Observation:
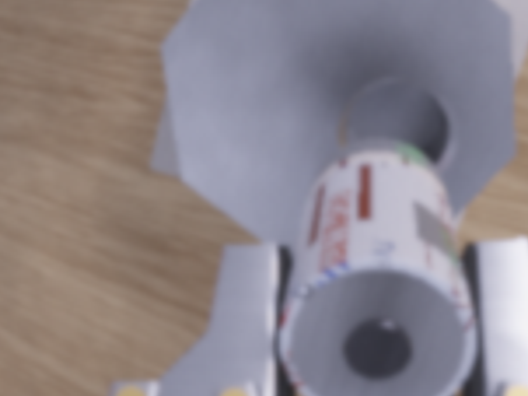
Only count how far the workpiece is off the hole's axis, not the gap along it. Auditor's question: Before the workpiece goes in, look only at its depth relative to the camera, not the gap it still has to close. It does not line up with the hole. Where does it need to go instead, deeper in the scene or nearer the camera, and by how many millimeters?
Deeper in the scene, 4 mm
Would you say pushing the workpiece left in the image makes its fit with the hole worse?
Yes
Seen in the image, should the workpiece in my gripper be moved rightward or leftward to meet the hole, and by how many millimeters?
Rightward, 5 mm
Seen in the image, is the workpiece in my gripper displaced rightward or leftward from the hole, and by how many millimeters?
Leftward, 5 mm
